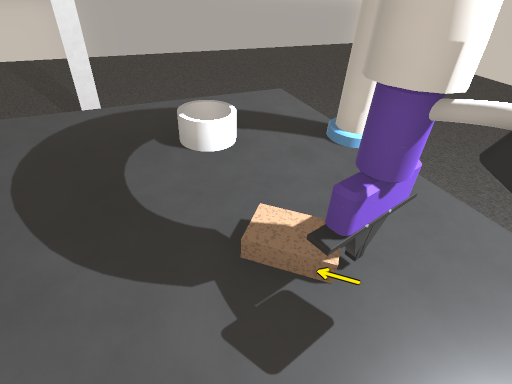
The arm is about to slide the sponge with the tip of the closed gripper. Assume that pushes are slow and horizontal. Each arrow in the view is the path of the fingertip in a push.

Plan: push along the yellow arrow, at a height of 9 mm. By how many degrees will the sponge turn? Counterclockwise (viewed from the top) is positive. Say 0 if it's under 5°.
-13
